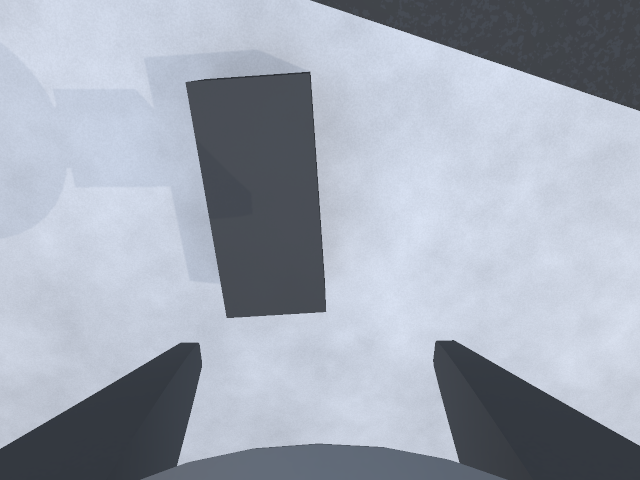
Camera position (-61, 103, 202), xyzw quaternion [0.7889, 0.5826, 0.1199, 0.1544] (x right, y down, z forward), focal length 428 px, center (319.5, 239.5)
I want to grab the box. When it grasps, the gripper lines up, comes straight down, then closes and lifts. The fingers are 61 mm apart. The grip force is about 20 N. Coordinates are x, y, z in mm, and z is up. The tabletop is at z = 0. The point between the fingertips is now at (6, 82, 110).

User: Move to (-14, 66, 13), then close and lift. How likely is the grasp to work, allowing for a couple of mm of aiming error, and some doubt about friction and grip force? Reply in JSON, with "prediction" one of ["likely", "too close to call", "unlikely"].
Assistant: {"prediction": "likely"}

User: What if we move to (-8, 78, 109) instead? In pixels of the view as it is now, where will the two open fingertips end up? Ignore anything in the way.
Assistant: (164, 309) and (406, 307)

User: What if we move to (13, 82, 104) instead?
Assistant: (216, 361) and (434, 359)
